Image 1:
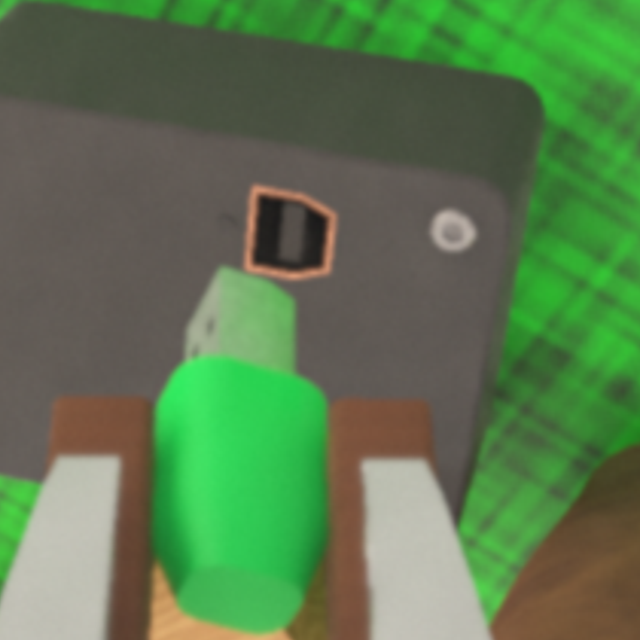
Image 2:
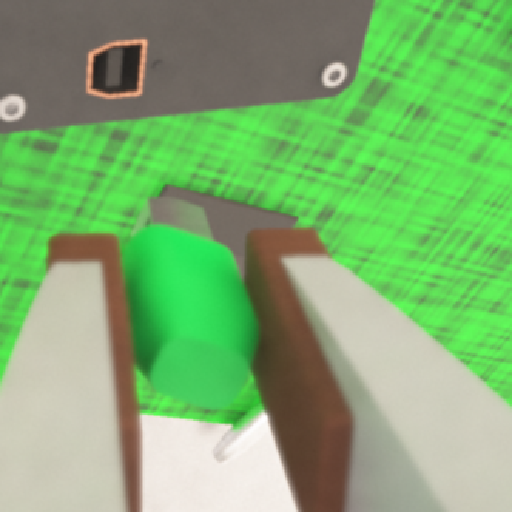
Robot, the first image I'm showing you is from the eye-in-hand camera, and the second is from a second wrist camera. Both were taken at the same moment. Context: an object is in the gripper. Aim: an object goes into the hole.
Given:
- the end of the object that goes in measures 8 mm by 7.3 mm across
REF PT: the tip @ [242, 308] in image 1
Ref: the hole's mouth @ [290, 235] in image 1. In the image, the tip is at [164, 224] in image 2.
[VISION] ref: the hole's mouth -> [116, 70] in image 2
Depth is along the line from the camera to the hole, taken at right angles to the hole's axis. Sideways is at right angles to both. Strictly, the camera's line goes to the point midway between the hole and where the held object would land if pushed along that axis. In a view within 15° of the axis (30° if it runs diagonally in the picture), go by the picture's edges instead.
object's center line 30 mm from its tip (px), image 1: [239, 571]
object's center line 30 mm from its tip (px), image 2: [195, 357]
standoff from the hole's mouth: 28.8 mm
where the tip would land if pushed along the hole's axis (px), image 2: [101, 110]
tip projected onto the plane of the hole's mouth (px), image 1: [314, 176]

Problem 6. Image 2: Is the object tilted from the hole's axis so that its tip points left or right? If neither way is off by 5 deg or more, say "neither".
right

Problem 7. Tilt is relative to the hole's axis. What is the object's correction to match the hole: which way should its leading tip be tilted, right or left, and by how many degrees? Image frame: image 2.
Left, 7 degrees

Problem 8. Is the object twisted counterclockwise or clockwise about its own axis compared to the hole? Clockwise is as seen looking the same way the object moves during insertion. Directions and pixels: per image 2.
clockwise

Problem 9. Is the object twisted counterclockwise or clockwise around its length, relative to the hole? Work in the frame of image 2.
clockwise

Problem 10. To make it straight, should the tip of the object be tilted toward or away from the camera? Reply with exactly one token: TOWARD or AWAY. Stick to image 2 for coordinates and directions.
TOWARD

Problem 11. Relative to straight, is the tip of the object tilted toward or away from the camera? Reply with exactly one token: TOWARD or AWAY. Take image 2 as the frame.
AWAY

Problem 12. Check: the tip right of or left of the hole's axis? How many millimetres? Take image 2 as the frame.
left, 5.1 mm

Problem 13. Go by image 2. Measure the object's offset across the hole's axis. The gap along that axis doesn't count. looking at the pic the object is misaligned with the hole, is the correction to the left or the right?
to the right

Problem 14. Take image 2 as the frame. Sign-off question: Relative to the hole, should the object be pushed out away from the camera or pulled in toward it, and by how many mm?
In toward the camera, 5.2 mm

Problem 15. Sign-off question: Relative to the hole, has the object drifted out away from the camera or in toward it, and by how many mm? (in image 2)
Out away from the camera, 5.2 mm
